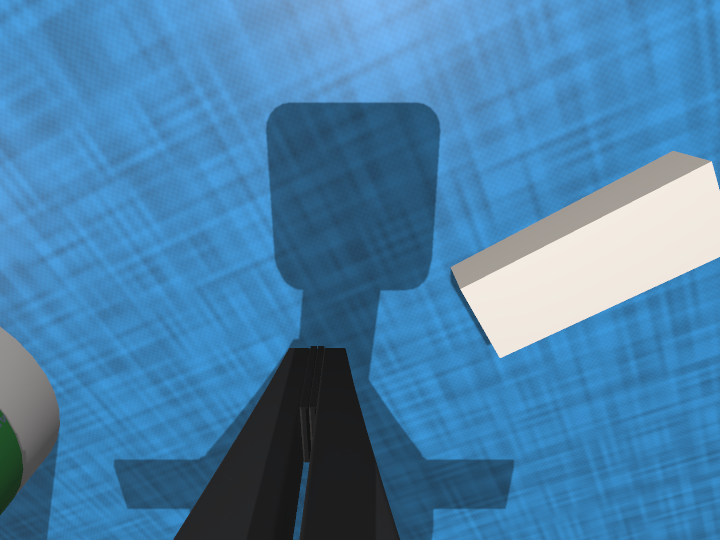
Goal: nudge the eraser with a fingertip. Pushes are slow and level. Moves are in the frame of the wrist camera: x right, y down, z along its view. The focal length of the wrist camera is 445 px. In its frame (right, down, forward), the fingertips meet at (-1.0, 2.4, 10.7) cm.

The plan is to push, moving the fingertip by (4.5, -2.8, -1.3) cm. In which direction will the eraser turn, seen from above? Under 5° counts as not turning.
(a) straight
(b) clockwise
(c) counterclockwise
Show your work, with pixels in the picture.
The push goes from (318, 370) to (524, 252).
In the picture, it goes mostly right.
The center of mass is at (582, 259).
The push's line passes above the center of mass.
Pushing right, above the center of mass, turns it clockwise.
Answer: b

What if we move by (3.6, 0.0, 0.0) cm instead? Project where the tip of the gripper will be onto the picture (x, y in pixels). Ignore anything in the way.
(467, 368)
